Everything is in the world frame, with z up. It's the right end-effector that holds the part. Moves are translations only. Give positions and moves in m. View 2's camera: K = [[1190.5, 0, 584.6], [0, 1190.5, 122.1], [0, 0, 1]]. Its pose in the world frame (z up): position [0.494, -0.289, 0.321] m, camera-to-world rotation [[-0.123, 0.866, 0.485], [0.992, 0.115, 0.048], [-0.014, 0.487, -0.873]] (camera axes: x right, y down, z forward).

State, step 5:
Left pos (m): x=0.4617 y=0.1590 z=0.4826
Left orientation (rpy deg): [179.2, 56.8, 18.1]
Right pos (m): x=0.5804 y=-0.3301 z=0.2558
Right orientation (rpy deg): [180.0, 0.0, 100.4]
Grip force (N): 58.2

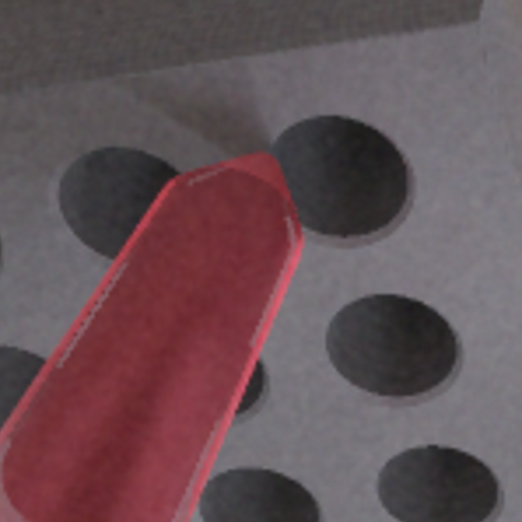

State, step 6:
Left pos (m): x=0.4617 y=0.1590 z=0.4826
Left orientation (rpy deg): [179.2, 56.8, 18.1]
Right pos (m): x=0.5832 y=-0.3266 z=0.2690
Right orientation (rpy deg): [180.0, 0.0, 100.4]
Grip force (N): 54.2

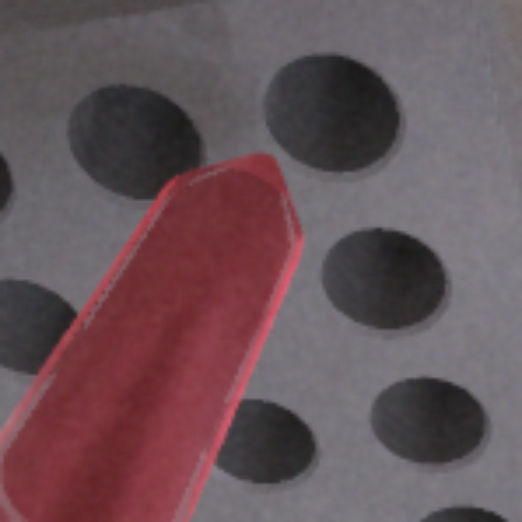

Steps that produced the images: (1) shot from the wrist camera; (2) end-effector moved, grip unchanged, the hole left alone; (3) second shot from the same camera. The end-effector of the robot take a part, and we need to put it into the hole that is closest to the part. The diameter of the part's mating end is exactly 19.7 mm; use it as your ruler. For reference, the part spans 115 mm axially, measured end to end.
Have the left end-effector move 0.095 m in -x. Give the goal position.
x=0.3667 y=0.1590 z=0.4826
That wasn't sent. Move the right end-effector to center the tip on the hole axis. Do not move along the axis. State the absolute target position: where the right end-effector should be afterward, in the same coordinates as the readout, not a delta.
x=0.5823 y=-0.3198 z=0.2690
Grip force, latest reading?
54.2 N
